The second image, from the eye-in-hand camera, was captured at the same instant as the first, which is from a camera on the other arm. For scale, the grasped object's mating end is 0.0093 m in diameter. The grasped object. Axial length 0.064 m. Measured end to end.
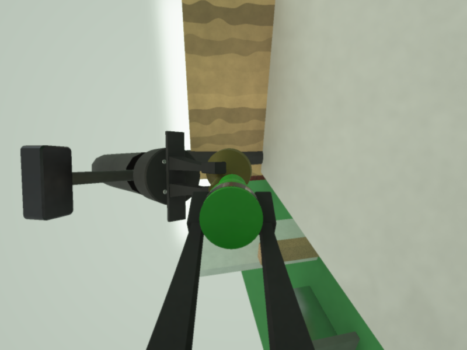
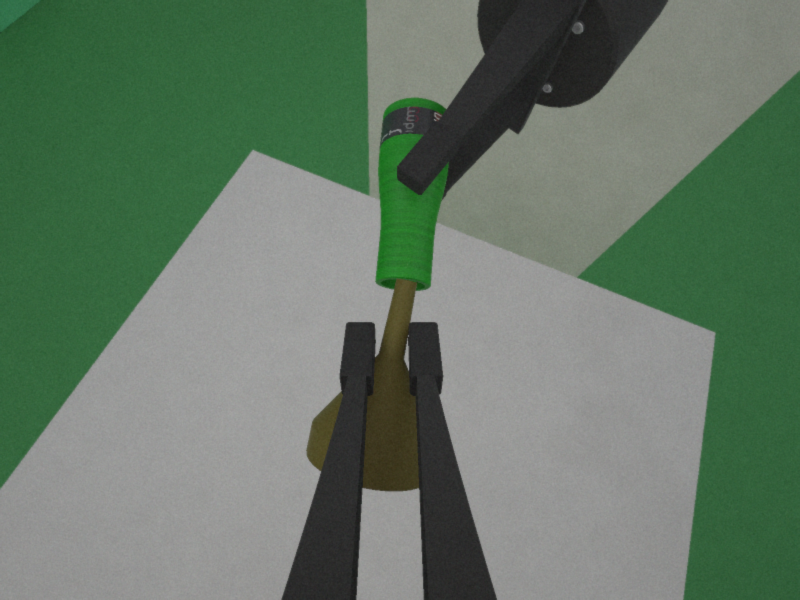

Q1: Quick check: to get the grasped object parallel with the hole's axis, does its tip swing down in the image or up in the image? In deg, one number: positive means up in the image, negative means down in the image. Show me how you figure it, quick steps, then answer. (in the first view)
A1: Tip at (213, 189)
50 mm back along its center line: (226, 173)
If it were straight, that would be at (217, 179)
The difference has a component of 6.0 px up in the image
At about 1.02 px/mm, that's 6.0 / 1.02 = 5.9 mm
Its tail end leans asin(5.9 / 50) = 7° that way, so its tip points down in the image
Final answer: 7

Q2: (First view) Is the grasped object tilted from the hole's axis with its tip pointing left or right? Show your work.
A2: Tip at (213, 189)
50 mm back along its center line: (226, 173)
If it were straight, that would be at (217, 179)
The difference has a component of 9.6 px right
At about 1.03 px/mm, that's 9.6 / 1.03 = 9.3 mm
Its tail end leans asin(9.3 / 50) = 11° that way, so its tip points left
Final answer: Left

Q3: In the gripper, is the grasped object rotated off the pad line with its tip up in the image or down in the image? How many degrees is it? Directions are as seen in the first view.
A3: Down, 12°

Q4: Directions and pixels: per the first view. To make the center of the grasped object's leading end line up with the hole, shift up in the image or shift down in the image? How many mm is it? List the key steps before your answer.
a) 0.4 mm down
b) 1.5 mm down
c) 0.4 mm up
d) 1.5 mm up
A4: Tip at (213, 189), hole at (232, 188)
Gap along the axis ≈ 1.8 mm
Pushed straight in, it lands at (212, 190)
Its miss has a component of 1.9 px down in the image
Scale that way ≈ 1.3 px/mm
Offset = 1.9 / 1.3 = 1.5 mm
Final answer: d
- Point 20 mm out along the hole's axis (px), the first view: (232, 183)
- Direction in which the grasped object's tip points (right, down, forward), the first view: [-0.19, 0.25, -0.95]
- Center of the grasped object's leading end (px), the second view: (406, 280)
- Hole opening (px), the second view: (402, 285)
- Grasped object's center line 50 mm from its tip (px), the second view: (378, 419)
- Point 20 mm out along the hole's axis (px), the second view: (398, 335)
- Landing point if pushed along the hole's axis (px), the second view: (407, 275)

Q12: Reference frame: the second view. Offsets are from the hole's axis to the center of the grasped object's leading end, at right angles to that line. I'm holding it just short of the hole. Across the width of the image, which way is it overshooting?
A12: To the right.
